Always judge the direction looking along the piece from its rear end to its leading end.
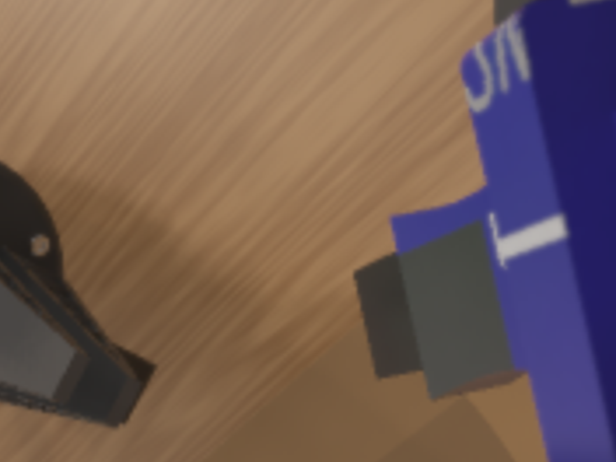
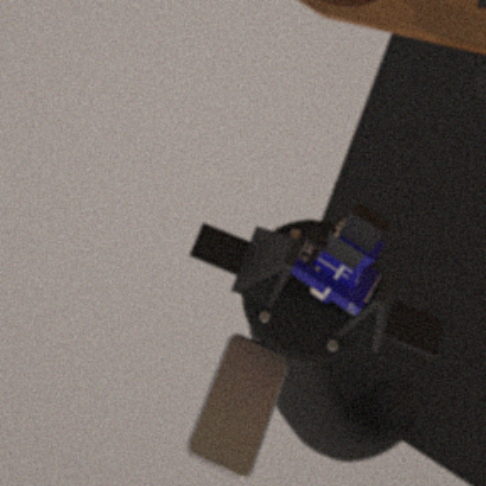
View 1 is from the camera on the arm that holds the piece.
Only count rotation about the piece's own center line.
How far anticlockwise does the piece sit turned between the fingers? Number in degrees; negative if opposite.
12.4
